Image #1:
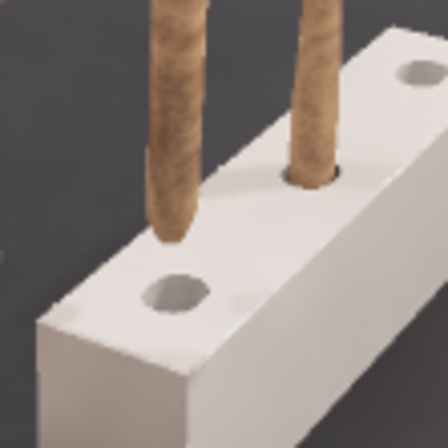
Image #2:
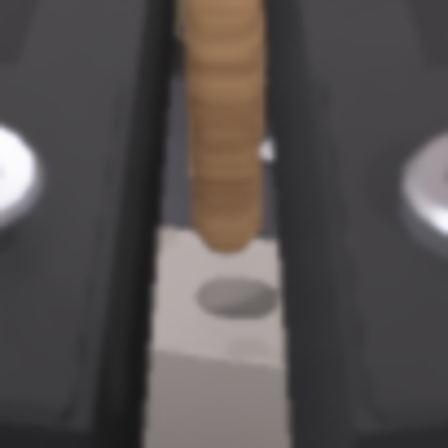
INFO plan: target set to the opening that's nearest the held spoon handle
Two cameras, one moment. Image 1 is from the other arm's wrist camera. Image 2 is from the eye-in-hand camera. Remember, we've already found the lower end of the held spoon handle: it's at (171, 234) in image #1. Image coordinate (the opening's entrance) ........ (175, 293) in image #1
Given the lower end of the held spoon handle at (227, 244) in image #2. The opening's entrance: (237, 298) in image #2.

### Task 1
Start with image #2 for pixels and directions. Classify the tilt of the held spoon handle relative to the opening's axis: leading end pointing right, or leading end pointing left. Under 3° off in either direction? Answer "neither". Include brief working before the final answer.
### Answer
Leading end at (227, 244)
30 mm back along its center line: (224, 77)
If it were straight, that would be at (230, 74)
The difference has a component of 5.6 px left
At about 8.36 px/mm, that's 5.6 / 8.36 = 0.7 mm
Its back end leans asin(0.7 / 30) = 1° that way, so its leading end points right
Final answer: neither
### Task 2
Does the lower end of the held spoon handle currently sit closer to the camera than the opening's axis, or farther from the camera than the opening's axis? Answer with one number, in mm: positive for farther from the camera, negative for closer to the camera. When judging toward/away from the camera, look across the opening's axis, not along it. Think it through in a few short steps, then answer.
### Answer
Image #2: leading end at (227, 244), opening at (237, 298)
Image #1: leading end at (171, 234), opening at (175, 293)
Let g be the gap along the axis, d the offset away from image #2's camera, and s the offset to the right in image #2
s ≈ -1.6 mm
In image #2 it looks 7.8 mm out along the axis: 0.69 g + 0.73 d + 0.01 s = 7.8
In image #1 it looks -0.8 mm across the axis (right is positive): -0.94 d + 0.35 s = -0.8
Solving: g = 11.1 mm, d = 0.3 mm
Final answer: 0.3
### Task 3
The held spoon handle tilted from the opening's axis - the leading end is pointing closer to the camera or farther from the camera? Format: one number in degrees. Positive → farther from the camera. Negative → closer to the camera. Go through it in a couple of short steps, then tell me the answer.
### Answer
If it were straight, the held spoon handle would be seen about 46° from end-on
It's seen about 45° from end-on
Its back end leans 46 - 45 = 1° closer to the camera, so its leading end points farther from the camera
Final answer: 1
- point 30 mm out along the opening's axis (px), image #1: (180, 116)
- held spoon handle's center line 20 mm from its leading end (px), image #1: (175, 115)
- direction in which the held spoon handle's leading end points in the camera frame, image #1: [0.01, 0.82, 0.58]
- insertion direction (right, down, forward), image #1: [0.02, 0.83, 0.55]
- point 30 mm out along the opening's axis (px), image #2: (241, 145)
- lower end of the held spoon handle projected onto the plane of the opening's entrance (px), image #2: (226, 296)
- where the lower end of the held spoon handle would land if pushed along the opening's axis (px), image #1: (170, 298)
